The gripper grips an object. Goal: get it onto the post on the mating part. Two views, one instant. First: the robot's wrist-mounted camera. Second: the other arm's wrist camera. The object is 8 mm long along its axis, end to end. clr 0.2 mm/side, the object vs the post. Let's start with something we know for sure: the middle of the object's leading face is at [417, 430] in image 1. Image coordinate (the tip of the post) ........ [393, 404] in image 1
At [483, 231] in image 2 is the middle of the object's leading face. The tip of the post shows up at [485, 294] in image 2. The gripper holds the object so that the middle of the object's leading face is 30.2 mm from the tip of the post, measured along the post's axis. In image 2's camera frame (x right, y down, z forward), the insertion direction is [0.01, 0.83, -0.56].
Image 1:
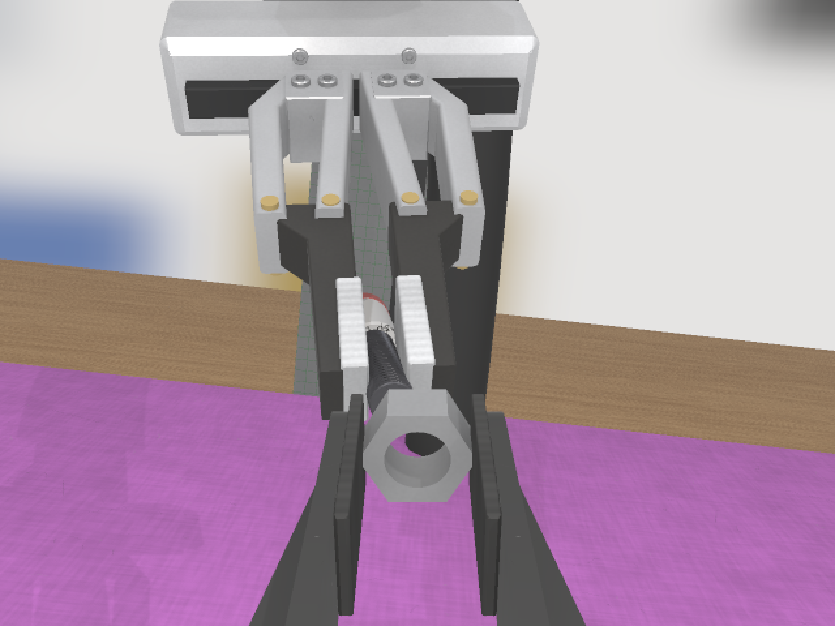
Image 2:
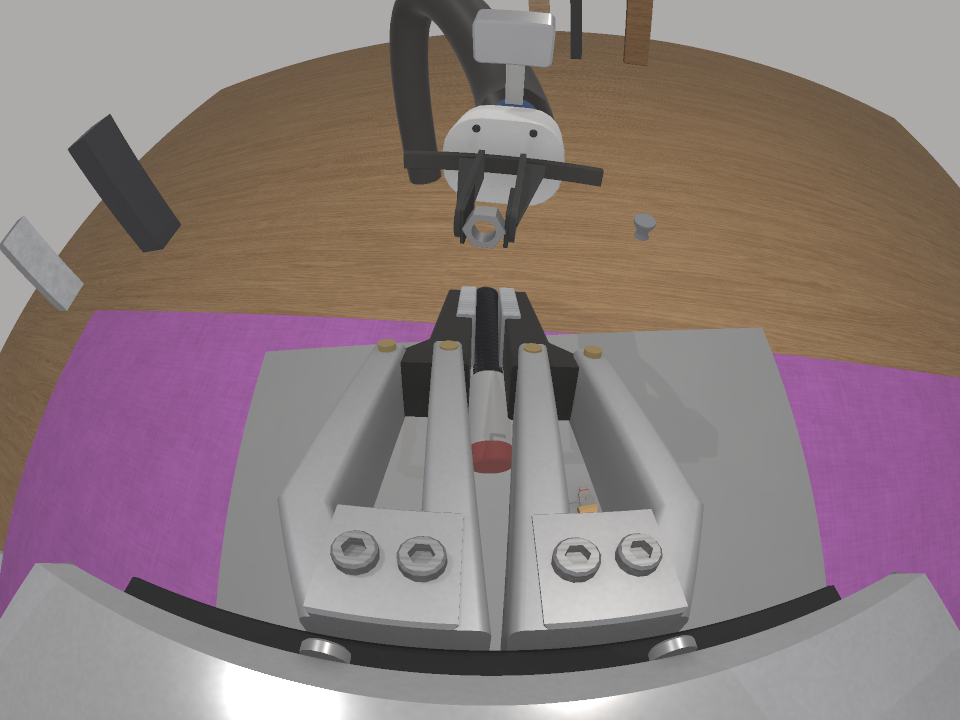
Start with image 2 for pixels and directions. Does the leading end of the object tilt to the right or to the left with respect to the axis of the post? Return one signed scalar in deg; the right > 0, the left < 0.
-8
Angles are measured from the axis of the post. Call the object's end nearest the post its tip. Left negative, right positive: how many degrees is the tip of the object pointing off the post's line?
-8°
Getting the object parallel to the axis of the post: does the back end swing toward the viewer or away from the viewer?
toward
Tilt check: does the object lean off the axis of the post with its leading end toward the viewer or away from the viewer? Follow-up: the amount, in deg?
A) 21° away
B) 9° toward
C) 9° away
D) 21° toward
B
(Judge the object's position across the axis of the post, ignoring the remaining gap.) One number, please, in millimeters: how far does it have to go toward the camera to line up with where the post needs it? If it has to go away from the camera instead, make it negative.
-7.3 mm
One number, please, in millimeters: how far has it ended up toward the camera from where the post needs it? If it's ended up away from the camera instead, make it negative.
+7.3 mm
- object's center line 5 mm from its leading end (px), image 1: [417, 447]
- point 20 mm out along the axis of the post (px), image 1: [407, 445]
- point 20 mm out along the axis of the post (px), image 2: [484, 260]
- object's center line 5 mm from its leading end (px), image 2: [485, 226]
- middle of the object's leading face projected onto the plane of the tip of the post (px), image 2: [485, 281]
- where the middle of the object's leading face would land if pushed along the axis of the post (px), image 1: [394, 370]
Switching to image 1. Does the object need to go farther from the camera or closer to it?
Farther from the camera, by 6.8 mm.
